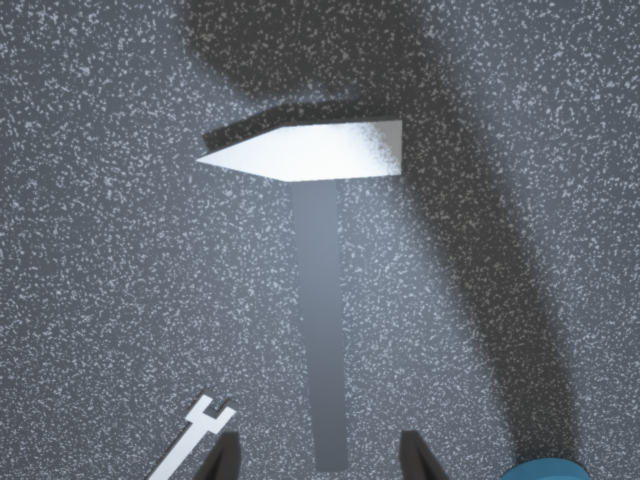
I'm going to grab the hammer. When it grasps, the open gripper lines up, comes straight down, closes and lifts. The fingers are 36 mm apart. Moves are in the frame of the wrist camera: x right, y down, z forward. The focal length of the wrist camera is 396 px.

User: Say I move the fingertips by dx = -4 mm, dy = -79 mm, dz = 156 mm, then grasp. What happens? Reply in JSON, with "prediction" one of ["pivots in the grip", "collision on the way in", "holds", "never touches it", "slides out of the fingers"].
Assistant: {"prediction": "holds"}
